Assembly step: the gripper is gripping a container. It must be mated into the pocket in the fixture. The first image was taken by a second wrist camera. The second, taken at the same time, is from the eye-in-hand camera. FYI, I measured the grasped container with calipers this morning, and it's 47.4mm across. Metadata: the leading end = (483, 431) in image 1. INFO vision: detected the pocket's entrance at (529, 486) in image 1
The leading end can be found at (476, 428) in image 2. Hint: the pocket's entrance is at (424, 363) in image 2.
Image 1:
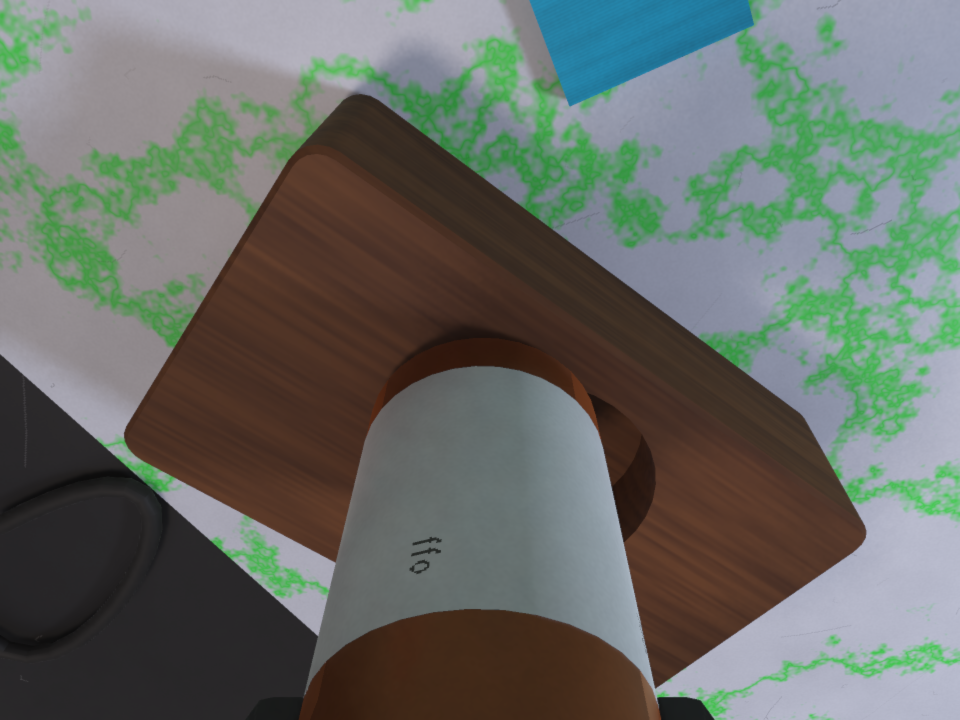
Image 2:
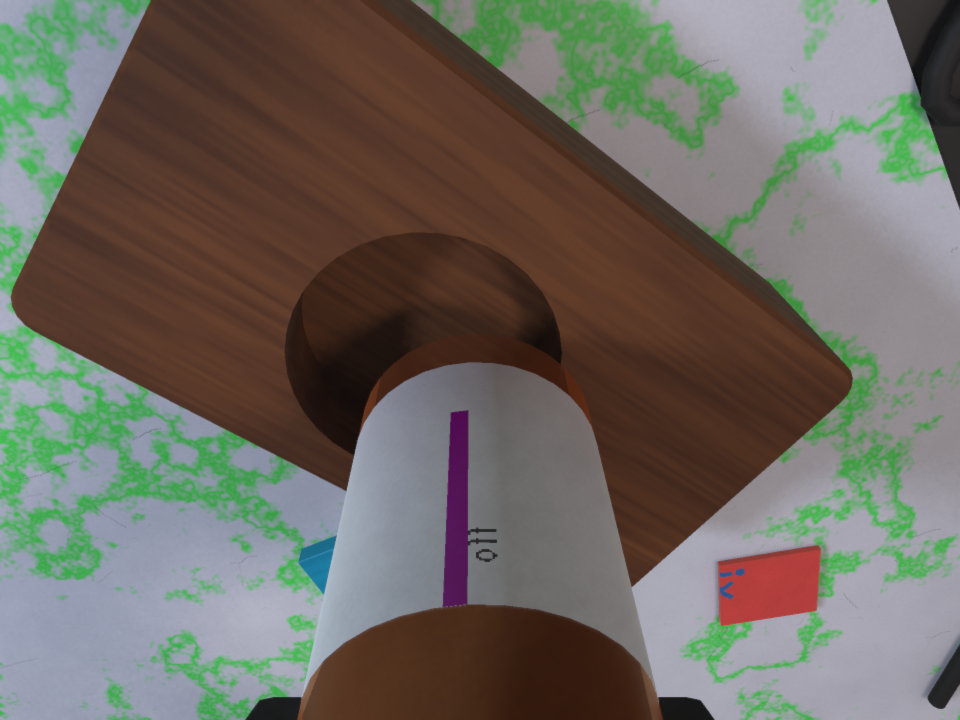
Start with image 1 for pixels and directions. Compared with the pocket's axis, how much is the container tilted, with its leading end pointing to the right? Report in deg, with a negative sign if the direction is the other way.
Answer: -2

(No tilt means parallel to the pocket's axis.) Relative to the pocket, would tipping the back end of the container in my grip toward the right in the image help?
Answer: No
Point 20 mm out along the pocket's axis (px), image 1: (531, 552)

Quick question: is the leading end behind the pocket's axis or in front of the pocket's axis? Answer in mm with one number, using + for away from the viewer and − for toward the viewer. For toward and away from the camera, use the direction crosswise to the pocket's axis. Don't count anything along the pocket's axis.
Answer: -15.6
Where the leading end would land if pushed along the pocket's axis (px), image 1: (483, 428)

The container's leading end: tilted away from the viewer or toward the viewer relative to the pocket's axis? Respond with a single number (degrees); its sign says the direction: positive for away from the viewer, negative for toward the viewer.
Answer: 1
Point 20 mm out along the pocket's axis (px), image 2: (422, 419)
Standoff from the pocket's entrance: 0.9 mm
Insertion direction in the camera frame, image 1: [0.04, -0.52, 0.86]
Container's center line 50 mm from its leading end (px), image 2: (478, 619)
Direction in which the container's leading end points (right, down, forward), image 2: [-0.01, -0.51, 0.86]
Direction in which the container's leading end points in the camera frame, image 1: [0.01, -0.51, 0.86]
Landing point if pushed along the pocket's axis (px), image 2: (476, 425)
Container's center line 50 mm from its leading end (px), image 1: (481, 623)
